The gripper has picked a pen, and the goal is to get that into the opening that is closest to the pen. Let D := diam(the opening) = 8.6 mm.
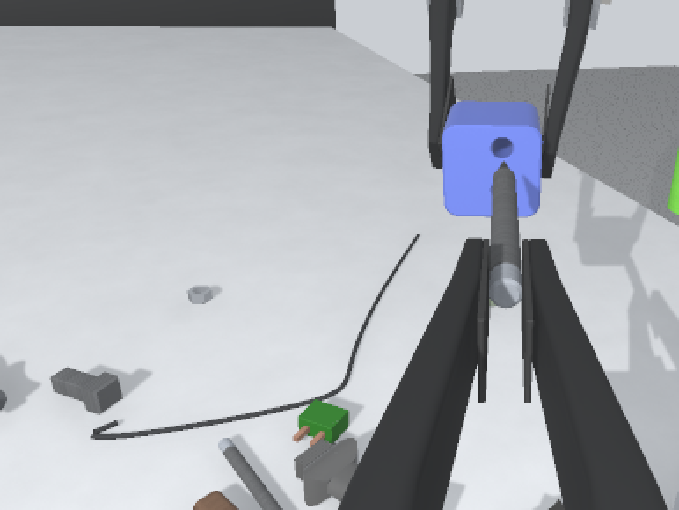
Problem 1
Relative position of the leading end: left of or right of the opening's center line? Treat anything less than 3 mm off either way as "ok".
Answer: ok
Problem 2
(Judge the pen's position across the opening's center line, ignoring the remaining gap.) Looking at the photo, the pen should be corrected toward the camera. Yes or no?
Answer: No
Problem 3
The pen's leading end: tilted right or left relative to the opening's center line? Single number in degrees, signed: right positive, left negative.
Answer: -1
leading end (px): (503, 161)
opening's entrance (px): (502, 148)
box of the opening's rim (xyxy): [491, 138, 513, 158]
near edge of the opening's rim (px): (502, 138)
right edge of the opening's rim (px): (513, 148)
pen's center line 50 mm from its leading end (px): (504, 215)
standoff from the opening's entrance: 24.4 mm
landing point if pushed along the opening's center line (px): (504, 140)
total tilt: 2°
